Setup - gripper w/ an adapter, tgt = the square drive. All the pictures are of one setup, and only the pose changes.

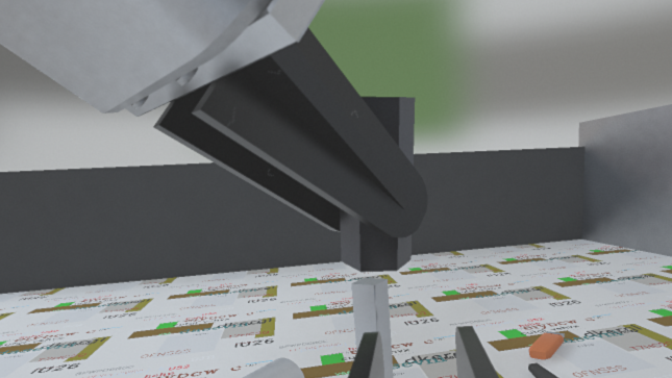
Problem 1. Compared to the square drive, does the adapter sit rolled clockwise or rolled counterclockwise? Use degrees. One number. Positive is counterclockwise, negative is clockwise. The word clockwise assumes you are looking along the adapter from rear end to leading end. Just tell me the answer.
3
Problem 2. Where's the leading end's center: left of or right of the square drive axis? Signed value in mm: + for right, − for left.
2.8
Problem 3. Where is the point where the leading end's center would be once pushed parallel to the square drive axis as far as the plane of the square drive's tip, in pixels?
(378, 286)
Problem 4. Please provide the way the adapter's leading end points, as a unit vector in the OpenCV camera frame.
[-0.01, 0.93, 0.36]

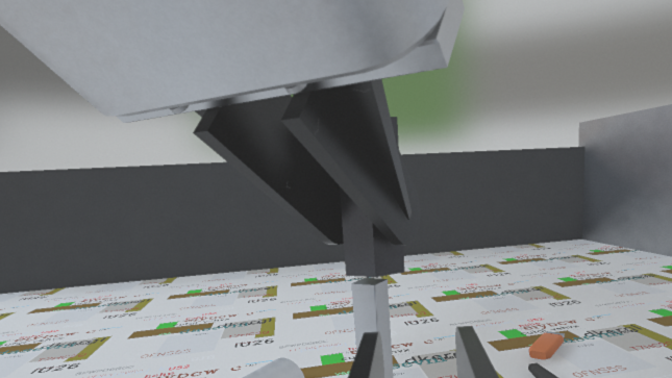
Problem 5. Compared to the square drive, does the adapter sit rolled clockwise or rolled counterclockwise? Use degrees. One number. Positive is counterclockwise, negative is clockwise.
-30
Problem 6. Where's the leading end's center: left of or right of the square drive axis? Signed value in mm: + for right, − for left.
2.2
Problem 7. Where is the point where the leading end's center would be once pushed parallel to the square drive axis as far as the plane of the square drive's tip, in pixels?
(375, 280)
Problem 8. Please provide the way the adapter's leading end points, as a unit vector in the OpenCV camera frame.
[0.05, 0.98, 0.18]

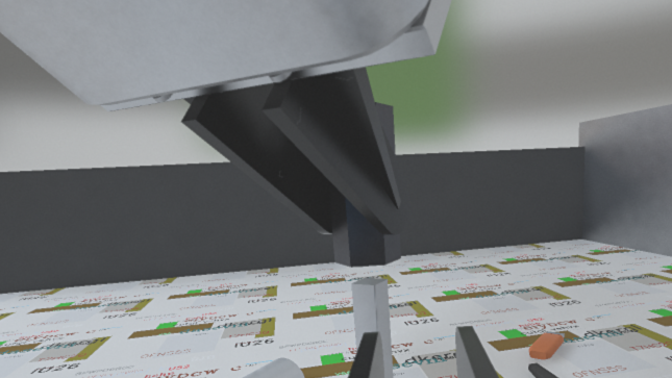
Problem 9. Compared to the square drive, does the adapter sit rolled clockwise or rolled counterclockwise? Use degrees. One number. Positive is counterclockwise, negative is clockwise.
0
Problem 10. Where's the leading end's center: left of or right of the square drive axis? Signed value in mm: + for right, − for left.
0.0
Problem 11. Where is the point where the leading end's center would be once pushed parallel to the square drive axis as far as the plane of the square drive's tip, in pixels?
(369, 281)
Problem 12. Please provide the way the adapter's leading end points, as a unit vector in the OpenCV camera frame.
[0.05, 0.98, 0.21]

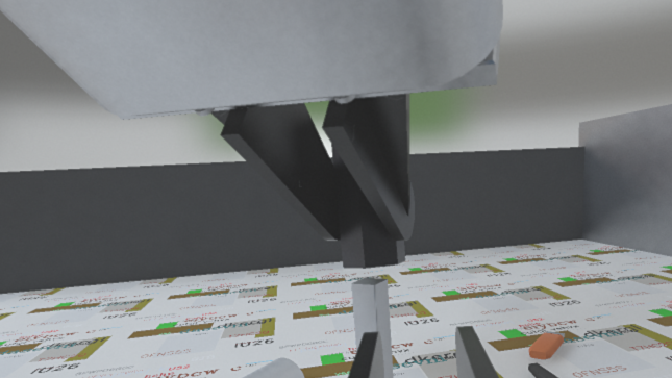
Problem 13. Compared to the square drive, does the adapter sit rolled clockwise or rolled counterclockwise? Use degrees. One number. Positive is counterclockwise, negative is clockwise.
13
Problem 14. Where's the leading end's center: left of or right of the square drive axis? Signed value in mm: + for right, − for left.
2.3
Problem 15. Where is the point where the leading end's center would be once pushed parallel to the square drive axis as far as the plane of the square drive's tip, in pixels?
(376, 278)
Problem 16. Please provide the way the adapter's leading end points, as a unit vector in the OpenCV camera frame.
[0.08, 0.99, 0.11]
